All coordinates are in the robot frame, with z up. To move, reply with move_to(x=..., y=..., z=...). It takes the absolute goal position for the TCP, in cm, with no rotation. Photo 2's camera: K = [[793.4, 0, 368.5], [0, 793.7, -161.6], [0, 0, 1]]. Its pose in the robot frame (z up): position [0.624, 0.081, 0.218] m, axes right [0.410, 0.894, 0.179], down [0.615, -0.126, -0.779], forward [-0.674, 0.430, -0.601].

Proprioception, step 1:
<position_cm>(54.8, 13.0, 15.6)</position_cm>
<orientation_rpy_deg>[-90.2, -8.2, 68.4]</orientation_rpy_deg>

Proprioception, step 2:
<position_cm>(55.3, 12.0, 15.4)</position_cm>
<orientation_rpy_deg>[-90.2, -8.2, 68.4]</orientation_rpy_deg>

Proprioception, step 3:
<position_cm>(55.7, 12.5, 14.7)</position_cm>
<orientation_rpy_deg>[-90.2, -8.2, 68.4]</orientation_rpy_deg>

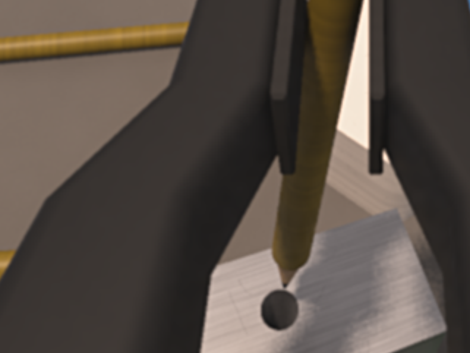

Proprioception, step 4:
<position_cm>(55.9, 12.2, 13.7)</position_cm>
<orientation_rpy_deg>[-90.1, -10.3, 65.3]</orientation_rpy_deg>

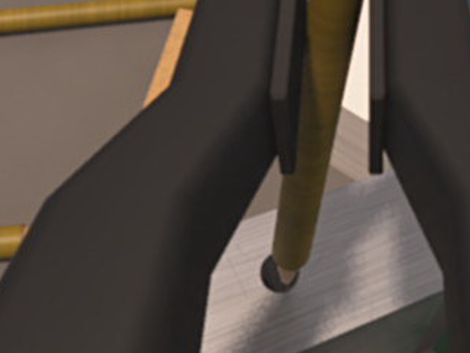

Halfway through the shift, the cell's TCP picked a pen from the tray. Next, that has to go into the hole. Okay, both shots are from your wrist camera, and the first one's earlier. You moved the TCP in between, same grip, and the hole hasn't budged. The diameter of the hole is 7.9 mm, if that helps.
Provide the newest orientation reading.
[-90.1, -10.3, 65.3]
